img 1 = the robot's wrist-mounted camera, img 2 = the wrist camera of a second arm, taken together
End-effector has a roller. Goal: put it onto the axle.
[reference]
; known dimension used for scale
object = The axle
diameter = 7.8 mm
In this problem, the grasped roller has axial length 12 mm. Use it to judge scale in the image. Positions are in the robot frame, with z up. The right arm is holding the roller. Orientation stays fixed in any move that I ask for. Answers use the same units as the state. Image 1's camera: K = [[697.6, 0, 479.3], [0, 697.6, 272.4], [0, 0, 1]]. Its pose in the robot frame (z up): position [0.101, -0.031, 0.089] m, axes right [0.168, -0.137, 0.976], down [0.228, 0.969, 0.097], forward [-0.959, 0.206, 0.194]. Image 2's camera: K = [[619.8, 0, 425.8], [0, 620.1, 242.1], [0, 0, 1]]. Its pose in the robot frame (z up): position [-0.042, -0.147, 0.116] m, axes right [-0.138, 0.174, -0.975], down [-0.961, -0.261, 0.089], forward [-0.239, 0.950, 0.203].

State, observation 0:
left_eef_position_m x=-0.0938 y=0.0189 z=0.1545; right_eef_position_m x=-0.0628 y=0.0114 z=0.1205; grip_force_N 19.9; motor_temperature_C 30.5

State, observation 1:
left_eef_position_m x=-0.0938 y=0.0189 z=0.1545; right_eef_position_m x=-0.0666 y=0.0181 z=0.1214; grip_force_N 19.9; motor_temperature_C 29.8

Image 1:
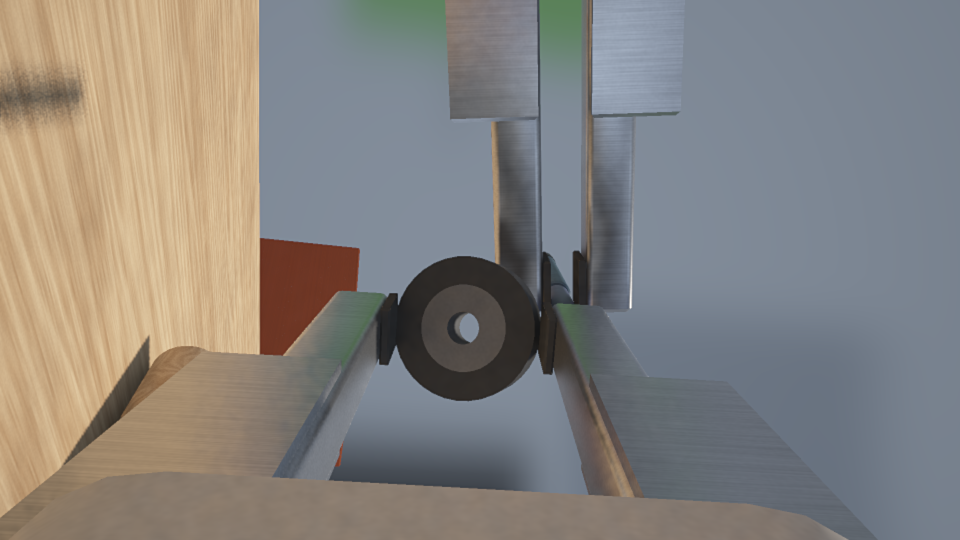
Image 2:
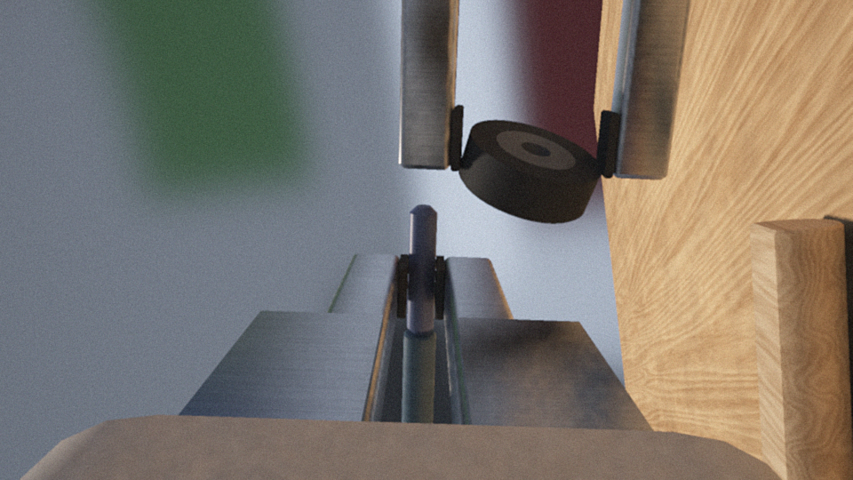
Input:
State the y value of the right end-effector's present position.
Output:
0.0181

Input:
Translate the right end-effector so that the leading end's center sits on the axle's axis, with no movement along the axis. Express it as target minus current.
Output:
x=0.0045 y=-0.0015 z=0.0259

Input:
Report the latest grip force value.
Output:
19.9 N

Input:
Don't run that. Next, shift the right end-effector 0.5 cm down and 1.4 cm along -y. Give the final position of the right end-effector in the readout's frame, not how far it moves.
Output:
x=-0.0666 y=0.0041 z=0.1164

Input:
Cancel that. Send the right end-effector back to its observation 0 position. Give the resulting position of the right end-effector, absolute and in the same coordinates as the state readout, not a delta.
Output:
x=-0.0628 y=0.0114 z=0.1205
